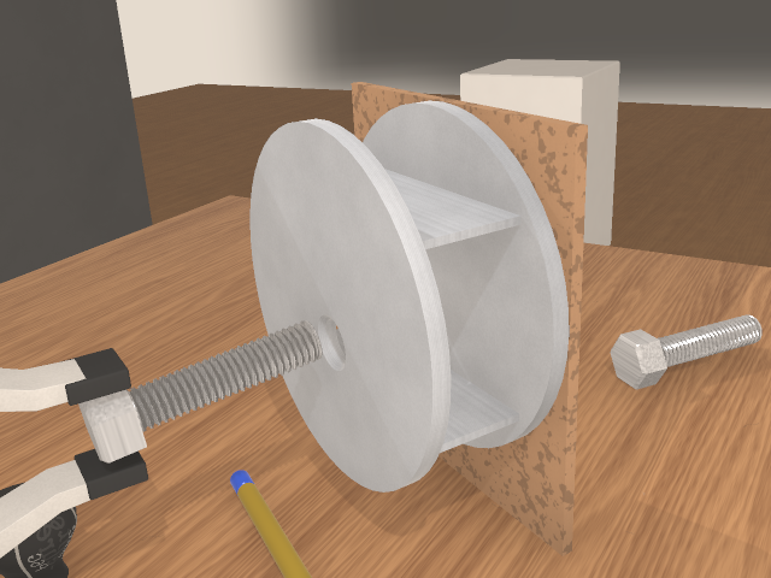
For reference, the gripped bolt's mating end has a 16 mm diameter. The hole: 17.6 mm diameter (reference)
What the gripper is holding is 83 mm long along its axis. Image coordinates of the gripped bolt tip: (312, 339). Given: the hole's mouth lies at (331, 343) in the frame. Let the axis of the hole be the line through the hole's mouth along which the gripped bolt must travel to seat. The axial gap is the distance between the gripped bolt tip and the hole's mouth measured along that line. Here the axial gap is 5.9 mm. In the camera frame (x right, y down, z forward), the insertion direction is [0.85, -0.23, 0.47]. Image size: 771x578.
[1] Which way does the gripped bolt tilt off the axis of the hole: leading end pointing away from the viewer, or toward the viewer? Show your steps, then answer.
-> Leading end at (312, 339)
50 mm back along its center line: (184, 391)
If it were straight, that would be at (181, 378)
The difference has a component of 1.9 px away from the viewer
At about 0.67 px/mm, that's 1.9 / 0.67 = 2.8 mm
Its rear end leans asin(2.8 / 50) = 3° that way, so its leading end points toward the viewer
=> toward

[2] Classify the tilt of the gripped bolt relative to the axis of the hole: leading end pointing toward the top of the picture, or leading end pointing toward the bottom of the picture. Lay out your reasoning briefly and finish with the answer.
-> Leading end at (312, 339)
50 mm back along its center line: (184, 391)
If it were straight, that would be at (181, 378)
The difference has a component of 12.3 px toward the bottom of the picture
At about 2.92 px/mm, that's 12.3 / 2.92 = 4.2 mm
Its rear end leans asin(4.2 / 50) = 5° that way, so its leading end points toward the top of the picture
=> up

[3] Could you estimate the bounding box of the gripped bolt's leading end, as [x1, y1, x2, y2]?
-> [303, 321, 322, 357]

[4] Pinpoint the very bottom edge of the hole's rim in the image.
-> (338, 365)

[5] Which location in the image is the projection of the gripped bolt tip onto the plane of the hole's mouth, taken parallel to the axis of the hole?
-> (326, 335)

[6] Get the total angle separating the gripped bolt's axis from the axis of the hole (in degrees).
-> 6 deg
